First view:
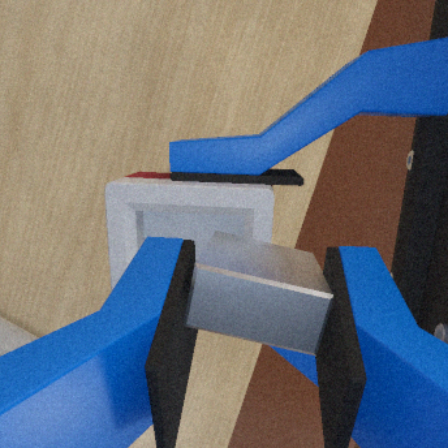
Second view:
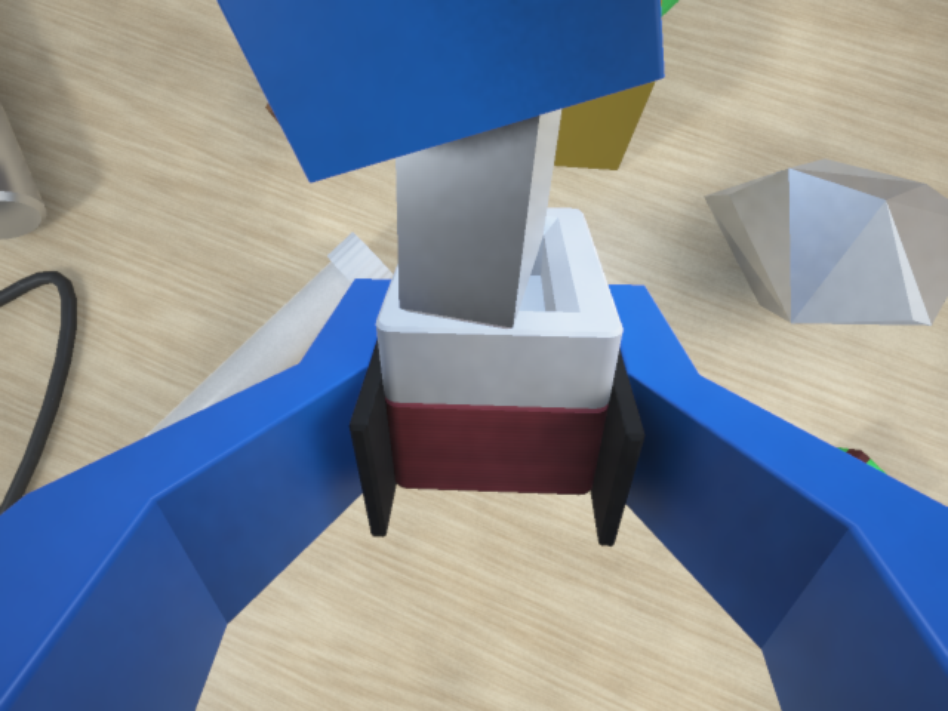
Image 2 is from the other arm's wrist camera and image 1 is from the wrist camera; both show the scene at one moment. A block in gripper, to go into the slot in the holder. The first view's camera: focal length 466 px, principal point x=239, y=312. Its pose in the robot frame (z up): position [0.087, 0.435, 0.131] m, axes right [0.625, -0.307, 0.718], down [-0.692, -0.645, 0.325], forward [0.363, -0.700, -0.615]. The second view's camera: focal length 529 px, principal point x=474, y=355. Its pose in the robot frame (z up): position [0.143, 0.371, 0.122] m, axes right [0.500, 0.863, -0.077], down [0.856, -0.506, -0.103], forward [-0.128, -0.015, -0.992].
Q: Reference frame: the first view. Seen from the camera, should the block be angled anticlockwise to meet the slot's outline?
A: Yes
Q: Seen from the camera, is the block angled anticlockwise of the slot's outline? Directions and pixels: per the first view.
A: No
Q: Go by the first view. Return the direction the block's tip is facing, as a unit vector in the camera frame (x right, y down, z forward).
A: [0.05, -0.32, 0.95]
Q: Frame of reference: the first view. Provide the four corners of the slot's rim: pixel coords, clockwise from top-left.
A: x=133, y=212, x=244, y=217, x=241, y=277, x=135, y=271
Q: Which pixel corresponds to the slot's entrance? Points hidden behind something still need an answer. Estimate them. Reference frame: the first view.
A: x=188, y=245
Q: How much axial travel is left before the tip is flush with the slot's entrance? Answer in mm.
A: 5.1 mm
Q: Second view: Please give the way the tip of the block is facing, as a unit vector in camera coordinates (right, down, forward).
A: [-0.06, 0.81, 0.58]
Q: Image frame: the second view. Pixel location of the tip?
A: x=481, y=271
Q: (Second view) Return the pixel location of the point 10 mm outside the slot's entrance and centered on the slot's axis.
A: x=502, y=173
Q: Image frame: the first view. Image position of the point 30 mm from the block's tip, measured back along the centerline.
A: x=257, y=309
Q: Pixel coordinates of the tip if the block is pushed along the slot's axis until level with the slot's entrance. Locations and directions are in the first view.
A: x=259, y=257
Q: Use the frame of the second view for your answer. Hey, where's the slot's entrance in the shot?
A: x=499, y=255
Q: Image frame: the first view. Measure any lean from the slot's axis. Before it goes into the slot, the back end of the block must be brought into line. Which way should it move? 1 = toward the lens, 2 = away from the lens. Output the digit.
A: 2
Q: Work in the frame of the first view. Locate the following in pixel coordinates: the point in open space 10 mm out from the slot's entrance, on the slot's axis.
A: x=180, y=257
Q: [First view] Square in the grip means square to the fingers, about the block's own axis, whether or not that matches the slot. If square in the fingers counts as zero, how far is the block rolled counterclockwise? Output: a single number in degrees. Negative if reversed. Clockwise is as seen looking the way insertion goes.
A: -10
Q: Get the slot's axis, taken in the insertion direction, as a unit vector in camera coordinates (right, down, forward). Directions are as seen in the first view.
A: [0.05, -0.37, 0.93]
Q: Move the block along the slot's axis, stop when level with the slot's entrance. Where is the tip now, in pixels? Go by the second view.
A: x=480, y=317
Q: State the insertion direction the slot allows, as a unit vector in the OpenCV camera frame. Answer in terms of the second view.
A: [0.00, 0.82, 0.58]
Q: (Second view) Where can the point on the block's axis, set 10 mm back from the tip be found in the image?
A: x=489, y=164
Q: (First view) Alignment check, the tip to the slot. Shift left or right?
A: left
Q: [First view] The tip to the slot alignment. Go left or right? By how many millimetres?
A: left, 14.9 mm
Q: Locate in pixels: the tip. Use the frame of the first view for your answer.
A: x=258, y=263
